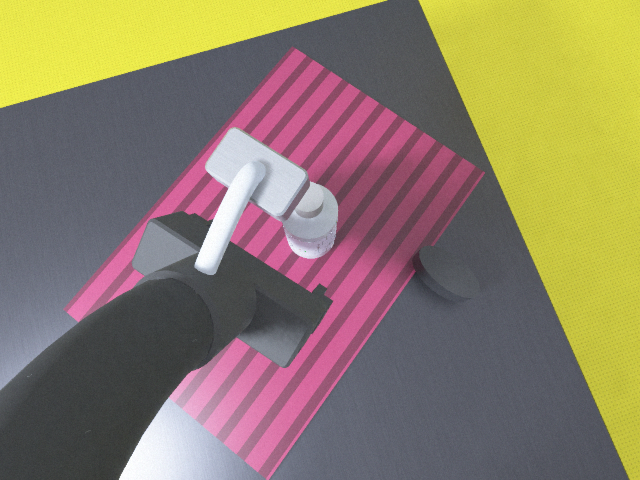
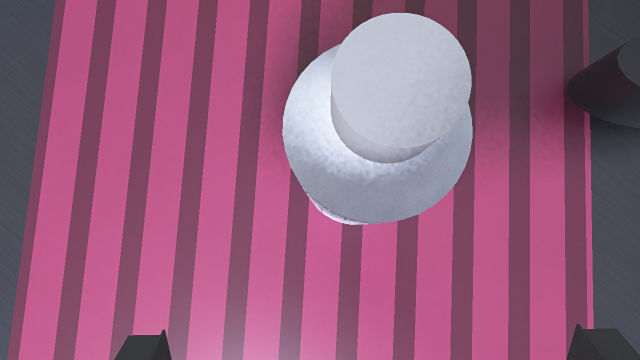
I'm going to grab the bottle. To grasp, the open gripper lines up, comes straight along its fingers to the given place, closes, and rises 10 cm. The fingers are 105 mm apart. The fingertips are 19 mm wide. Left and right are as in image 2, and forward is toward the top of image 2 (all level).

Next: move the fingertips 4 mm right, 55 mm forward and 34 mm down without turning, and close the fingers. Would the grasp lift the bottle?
Yes
